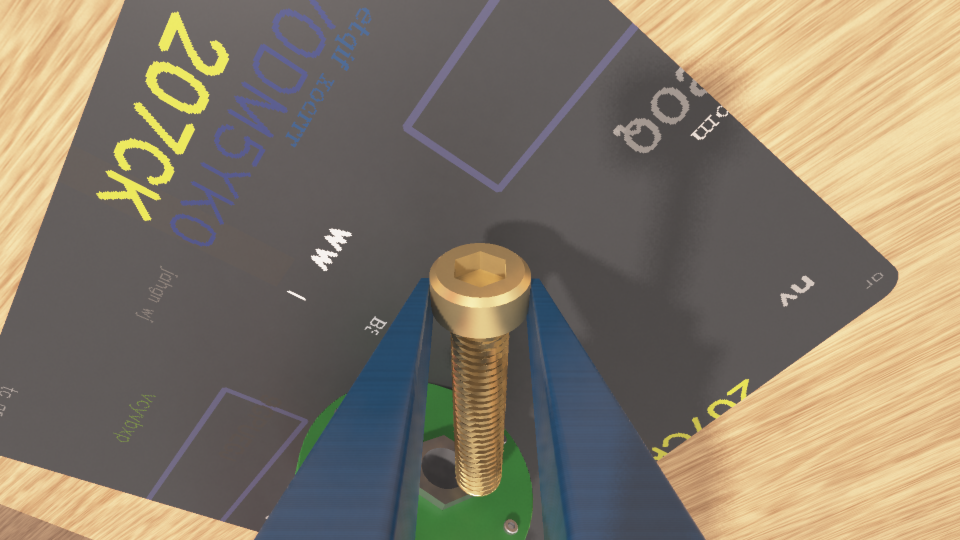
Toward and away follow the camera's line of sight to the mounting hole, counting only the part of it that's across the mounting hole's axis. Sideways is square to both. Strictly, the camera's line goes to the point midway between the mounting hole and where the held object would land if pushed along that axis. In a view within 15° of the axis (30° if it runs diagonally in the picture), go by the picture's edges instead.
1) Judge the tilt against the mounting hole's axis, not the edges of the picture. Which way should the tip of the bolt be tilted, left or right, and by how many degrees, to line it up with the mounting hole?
Left, 15 degrees
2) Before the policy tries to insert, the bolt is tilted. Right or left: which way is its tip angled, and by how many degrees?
Right, 15 degrees
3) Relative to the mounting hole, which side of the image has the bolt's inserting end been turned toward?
Right
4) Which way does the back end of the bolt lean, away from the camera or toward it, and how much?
Toward the camera, 11 degrees.
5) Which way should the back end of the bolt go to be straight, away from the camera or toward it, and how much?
Away from the camera, 11 degrees.
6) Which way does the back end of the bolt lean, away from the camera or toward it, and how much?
Toward the camera, 11 degrees.
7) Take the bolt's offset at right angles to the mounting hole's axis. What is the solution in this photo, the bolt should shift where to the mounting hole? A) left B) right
A
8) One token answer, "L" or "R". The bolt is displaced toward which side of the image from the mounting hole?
R
